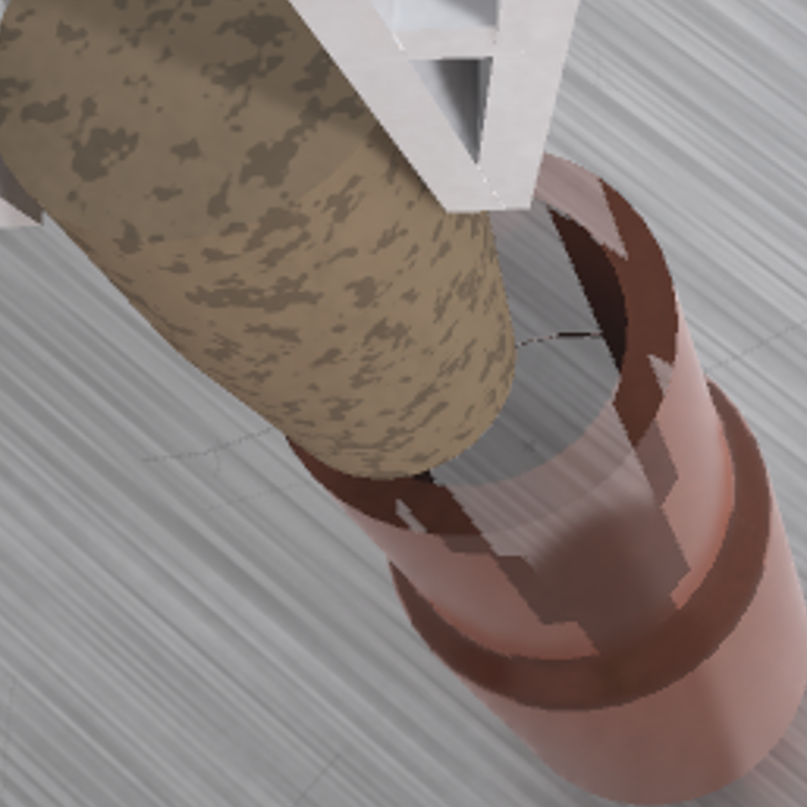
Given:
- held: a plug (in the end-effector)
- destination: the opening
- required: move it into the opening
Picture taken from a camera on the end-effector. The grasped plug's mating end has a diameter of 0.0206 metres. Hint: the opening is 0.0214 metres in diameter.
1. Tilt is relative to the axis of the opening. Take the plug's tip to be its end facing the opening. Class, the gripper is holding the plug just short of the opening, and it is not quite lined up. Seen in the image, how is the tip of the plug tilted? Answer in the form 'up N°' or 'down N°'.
down 6°

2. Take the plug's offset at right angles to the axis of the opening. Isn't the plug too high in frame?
No

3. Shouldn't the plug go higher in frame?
Yes

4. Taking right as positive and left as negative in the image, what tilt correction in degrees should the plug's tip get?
-3°

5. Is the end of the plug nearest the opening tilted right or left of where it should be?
right

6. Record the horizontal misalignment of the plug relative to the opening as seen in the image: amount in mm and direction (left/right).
3.4 mm left

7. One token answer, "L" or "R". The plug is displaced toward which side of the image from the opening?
L

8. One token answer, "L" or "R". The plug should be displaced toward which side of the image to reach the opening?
R
